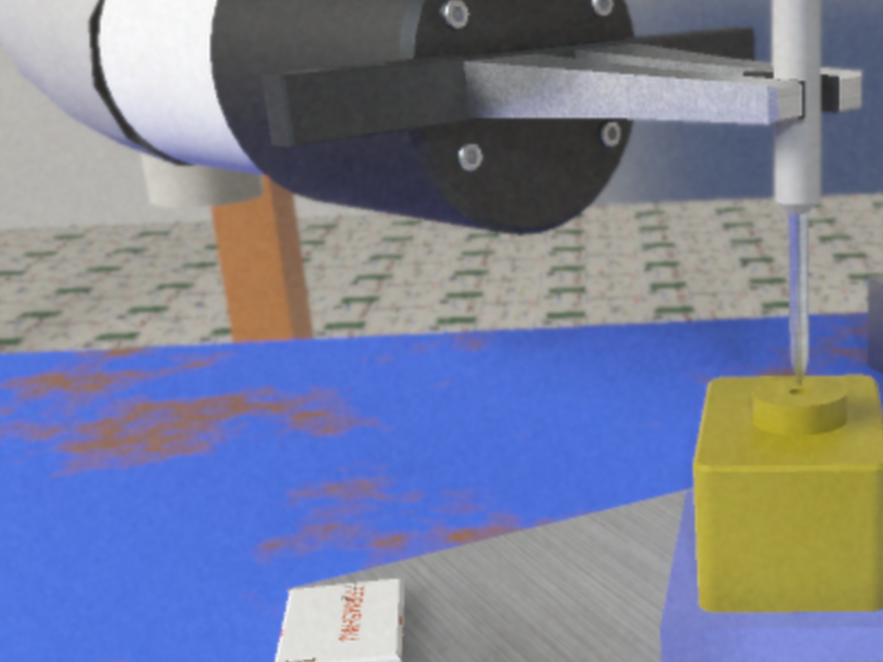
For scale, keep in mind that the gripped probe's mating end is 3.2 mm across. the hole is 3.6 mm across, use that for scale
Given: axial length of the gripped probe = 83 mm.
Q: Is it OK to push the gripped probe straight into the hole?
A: Yes. It's lined up and straight, so slide it straight in.
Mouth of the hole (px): (799, 391)
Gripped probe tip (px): (799, 385)
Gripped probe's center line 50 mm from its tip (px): (796, 72)
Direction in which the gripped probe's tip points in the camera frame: [0.02, 0.92, 0.39]
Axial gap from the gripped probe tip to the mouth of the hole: 1 mm
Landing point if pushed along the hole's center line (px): (799, 391)
